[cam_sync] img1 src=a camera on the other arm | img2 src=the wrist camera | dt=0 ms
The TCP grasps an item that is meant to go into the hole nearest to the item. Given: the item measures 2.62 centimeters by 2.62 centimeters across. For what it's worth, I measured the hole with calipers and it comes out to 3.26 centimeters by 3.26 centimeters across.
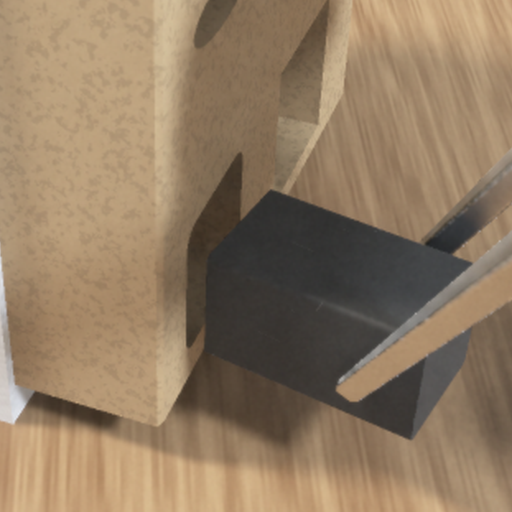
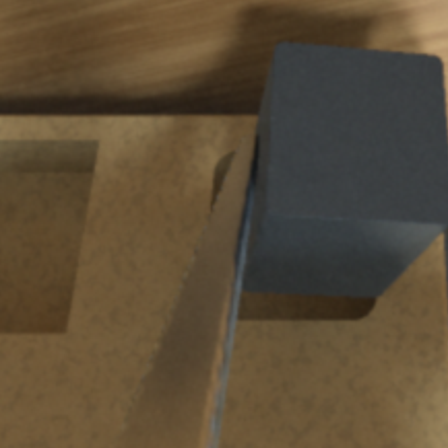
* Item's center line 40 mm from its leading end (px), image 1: [419, 343]
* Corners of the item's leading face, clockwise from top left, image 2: [248, 150], [380, 158], [384, 298], [239, 292]
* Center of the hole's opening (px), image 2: [292, 230]
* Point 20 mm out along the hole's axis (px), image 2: [286, 198]
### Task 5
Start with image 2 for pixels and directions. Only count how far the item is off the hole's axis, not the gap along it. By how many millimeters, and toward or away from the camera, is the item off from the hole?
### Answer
1 mm toward the camera.
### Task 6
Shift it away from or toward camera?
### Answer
Away
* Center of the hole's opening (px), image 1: [214, 250]
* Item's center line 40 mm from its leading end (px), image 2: [353, 143]
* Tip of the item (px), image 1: [238, 270]
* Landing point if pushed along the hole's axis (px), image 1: [207, 263]
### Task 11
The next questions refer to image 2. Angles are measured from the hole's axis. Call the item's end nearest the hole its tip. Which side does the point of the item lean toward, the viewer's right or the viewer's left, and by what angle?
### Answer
The viewer's left, 10°
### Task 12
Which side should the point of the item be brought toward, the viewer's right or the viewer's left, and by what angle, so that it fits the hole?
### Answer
The viewer's right, 10°
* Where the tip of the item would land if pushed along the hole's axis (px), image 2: [315, 231]
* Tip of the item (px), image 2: [314, 221]
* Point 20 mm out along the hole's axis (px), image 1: [307, 273]
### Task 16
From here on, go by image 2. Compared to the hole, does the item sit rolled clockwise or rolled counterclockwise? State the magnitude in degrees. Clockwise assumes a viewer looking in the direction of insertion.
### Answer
0°
